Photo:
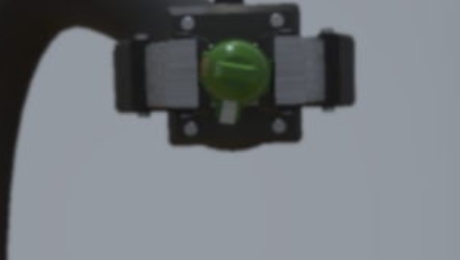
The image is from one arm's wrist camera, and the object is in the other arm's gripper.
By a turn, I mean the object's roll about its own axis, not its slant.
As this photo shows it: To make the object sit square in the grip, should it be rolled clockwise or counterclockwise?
Counterclockwise
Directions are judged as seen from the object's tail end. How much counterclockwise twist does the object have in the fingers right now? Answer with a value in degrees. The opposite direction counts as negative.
+11
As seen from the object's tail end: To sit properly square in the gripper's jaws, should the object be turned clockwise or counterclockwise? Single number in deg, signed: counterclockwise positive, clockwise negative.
-11
